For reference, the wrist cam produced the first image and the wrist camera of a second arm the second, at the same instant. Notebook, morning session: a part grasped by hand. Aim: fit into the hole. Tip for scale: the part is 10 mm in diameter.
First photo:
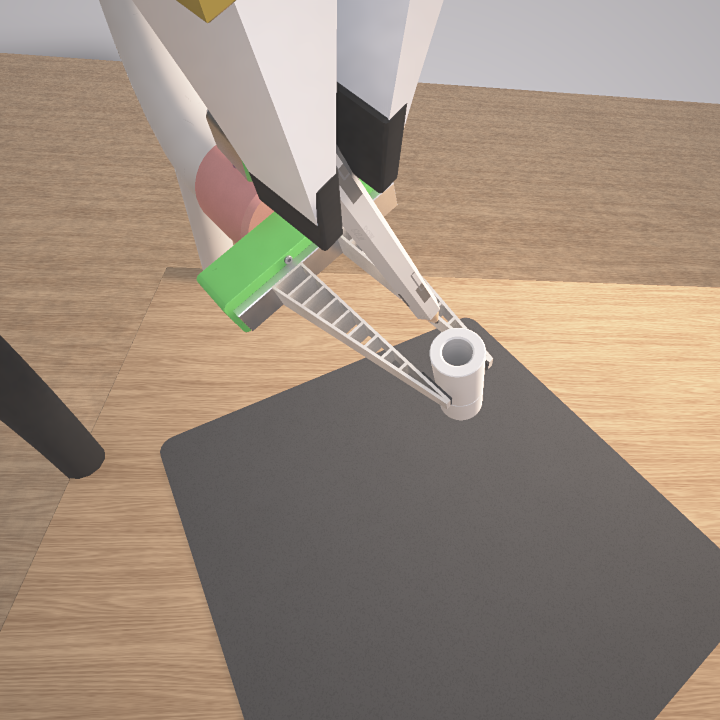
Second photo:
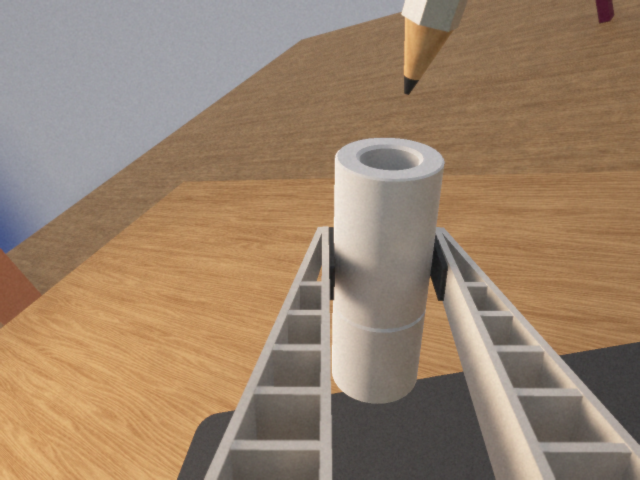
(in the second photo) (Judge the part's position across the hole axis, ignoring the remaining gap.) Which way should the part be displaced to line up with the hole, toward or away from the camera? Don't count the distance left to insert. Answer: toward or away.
away
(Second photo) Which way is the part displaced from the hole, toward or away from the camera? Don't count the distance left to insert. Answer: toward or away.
toward
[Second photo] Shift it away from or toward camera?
Away
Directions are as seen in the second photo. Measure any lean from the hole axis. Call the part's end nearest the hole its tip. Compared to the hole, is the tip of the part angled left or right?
Left.
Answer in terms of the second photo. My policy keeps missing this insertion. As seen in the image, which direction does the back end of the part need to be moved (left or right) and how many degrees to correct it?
Left, 13 degrees
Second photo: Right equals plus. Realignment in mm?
-2.4 mm
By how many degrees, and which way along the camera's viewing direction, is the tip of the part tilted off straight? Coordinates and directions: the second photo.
4° away from the camera
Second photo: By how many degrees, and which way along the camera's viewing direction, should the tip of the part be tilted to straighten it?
4° toward the camera
